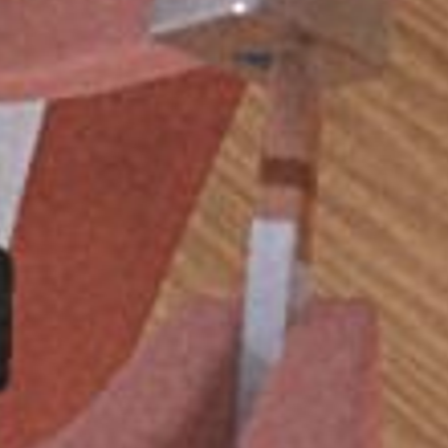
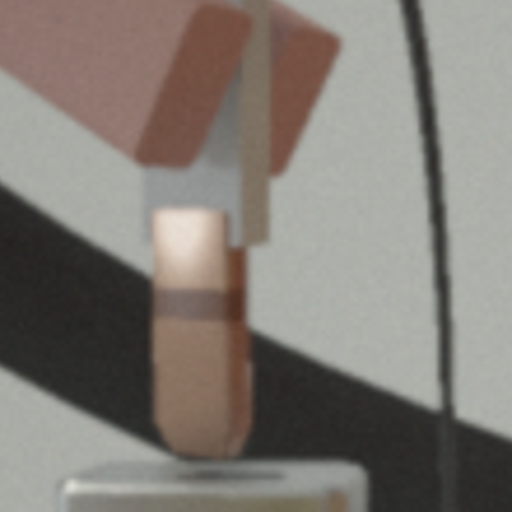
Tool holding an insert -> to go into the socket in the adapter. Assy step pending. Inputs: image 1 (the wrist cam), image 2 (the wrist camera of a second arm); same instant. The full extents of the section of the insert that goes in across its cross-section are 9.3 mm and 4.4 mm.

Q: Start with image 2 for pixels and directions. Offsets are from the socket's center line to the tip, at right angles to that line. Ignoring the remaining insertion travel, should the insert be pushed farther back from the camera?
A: No.
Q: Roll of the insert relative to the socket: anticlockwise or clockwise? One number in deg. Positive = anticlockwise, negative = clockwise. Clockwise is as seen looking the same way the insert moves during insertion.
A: -29
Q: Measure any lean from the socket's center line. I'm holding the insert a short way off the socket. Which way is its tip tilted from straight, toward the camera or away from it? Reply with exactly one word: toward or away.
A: away
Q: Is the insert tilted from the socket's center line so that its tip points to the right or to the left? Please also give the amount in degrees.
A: Right, 1°
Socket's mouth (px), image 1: (275, 65)
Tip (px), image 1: (303, 51)
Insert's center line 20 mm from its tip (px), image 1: (284, 246)
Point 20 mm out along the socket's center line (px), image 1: (266, 247)
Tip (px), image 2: (209, 452)
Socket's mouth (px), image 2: (233, 475)
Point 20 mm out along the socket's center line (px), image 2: (231, 237)
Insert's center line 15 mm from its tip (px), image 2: (205, 285)
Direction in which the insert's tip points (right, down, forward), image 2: [-0.01, 0.99, 0.13]
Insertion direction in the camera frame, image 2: [0.00, 1.00, 0.06]
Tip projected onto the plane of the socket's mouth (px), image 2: (209, 463)
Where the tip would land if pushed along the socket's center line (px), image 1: (303, 42)
